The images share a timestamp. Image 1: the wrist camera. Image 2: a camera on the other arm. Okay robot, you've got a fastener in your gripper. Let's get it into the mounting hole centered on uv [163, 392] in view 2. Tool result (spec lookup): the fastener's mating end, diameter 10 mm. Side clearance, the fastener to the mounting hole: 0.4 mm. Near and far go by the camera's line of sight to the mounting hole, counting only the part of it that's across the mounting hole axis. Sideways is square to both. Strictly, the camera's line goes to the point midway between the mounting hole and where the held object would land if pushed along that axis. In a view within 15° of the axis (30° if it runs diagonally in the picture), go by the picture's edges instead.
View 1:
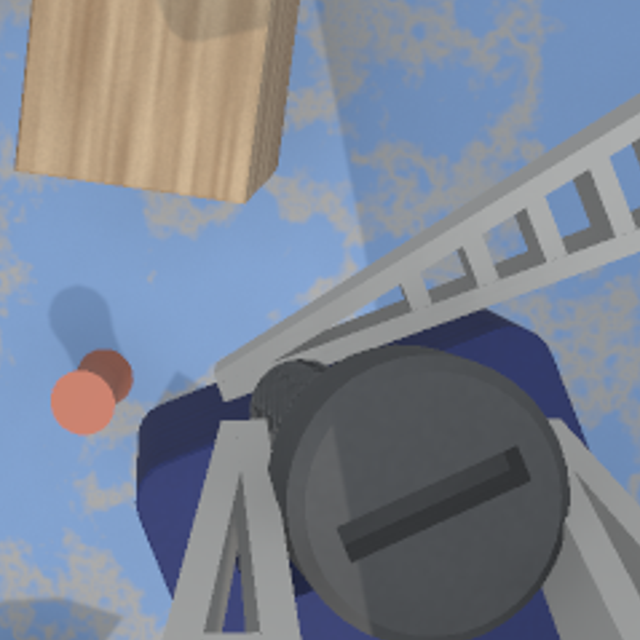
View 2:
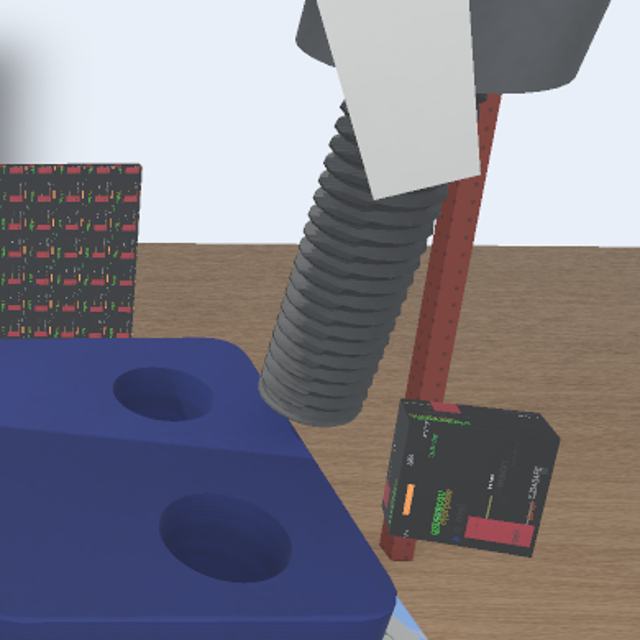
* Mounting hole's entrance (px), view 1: (286, 543)
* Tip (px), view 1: (298, 409)
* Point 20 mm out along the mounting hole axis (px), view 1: (311, 616)
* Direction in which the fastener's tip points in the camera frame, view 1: [-0.10, 0.01, 0.99]
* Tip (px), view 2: (307, 397)
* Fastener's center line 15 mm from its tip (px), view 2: (352, 267)
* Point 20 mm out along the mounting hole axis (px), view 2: (188, 218)
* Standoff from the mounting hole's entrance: 3.2 mm
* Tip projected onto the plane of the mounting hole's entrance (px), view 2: (300, 423)
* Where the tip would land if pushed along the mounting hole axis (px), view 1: (295, 402)
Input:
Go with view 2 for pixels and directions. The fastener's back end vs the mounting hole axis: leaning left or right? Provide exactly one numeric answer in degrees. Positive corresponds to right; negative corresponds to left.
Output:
3
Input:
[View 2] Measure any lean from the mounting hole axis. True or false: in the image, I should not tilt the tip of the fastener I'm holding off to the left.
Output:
True
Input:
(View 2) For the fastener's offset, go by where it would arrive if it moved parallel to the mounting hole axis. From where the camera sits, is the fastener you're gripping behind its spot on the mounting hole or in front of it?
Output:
In front
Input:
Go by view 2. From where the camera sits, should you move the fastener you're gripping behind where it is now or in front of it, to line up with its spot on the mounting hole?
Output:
Behind
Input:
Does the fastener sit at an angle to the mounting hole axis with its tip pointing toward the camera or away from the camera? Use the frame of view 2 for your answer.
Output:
Away
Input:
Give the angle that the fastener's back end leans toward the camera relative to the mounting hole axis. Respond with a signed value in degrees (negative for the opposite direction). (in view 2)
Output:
5
